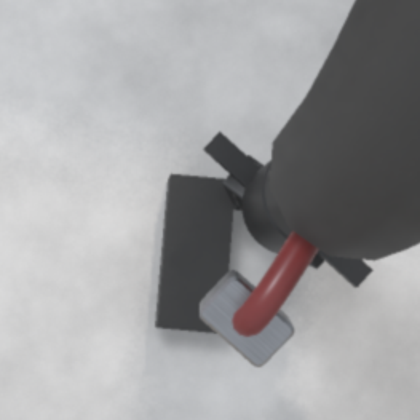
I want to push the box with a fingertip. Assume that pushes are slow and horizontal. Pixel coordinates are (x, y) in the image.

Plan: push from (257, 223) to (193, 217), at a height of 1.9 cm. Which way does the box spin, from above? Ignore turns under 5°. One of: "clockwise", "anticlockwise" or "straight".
anticlockwise
